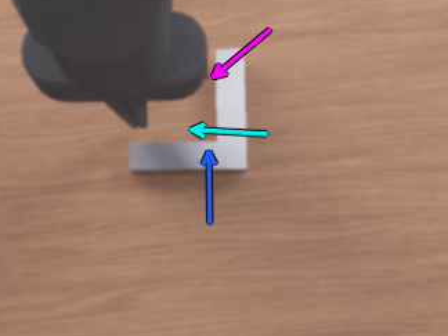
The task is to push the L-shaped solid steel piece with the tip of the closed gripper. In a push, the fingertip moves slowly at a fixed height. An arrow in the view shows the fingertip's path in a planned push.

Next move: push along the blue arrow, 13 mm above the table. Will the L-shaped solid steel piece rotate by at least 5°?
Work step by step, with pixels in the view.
The push goes from (209, 222) to (208, 152).
In the view, it goes mostly up.
The center of mass is at (207, 130).
The push's line passes through the center of mass.
Pushing up, through the center of mass, slides it with almost no turn.
Answer: No.
